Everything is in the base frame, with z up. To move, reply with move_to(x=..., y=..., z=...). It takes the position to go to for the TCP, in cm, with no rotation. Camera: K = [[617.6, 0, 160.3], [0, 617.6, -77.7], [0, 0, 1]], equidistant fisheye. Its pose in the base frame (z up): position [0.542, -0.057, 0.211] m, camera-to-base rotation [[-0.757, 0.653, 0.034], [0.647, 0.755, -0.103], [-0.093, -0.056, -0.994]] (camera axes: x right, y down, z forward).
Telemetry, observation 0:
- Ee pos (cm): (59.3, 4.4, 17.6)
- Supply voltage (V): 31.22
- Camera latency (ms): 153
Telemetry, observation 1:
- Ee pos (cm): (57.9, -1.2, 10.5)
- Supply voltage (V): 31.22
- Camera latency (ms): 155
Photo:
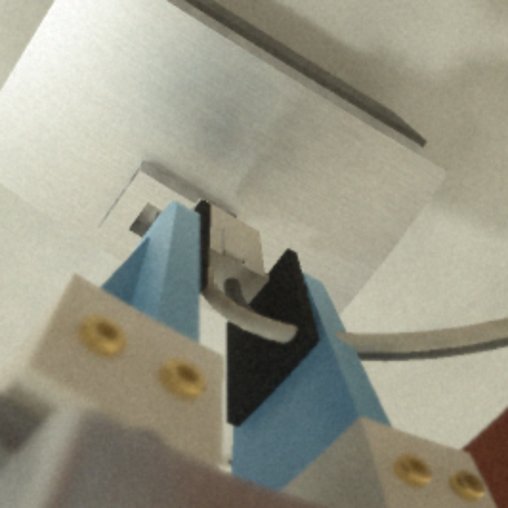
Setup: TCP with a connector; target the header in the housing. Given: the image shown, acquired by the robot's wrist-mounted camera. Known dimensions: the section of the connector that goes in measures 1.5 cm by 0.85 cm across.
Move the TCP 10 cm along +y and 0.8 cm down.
move_to(x=57.9, y=8.8, z=9.7)
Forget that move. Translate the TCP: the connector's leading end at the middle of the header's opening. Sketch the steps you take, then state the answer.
Now at (57.9, -1.2, 10.5)
Move by (1.6, -0.1, -1.7)
x: 57.9 + 1.6 = 59.5
y: -1.2 - 0.1 = -1.3
z: 10.5 - 1.7 = 8.8
=> move_to(x=59.5, y=-1.3, z=8.8)
